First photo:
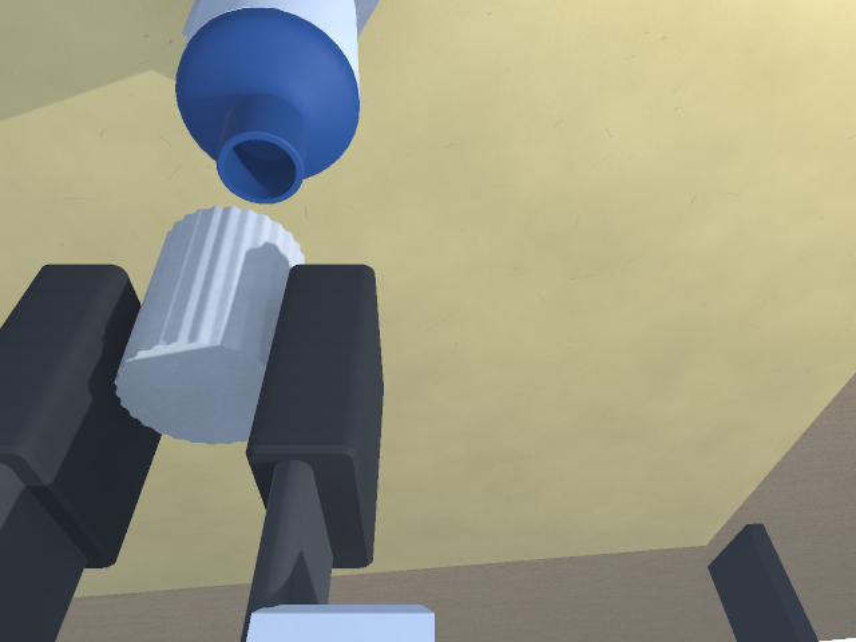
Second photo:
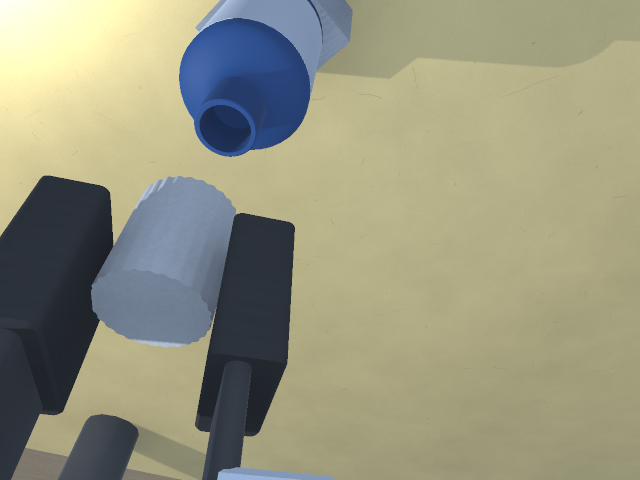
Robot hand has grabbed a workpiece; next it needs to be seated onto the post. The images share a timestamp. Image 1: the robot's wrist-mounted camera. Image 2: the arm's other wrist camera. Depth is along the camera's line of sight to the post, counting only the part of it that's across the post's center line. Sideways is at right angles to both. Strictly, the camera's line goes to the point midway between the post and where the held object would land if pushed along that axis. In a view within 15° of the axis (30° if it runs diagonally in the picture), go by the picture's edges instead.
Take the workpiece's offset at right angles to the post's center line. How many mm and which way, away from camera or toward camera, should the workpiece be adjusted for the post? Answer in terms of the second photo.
4.0 mm toward the camera.
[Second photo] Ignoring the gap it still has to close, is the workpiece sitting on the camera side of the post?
No
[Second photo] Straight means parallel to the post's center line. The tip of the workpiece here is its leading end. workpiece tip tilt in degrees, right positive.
-2
